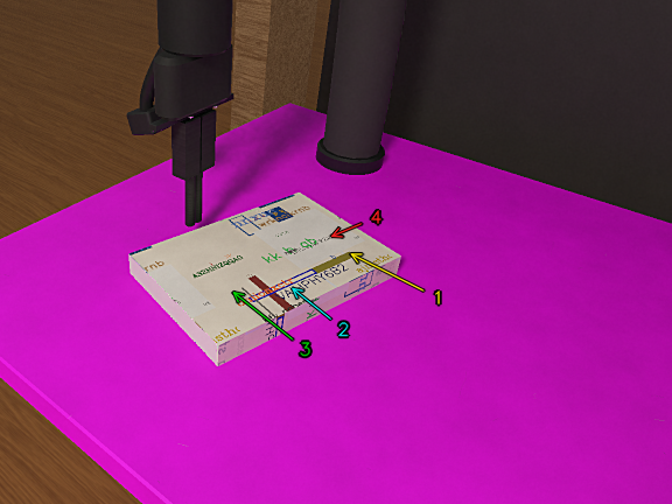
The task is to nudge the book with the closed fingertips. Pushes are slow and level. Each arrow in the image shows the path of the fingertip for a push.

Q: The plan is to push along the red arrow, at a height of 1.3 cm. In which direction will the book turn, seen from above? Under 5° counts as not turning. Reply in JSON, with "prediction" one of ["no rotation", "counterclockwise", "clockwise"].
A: {"prediction": "no rotation"}
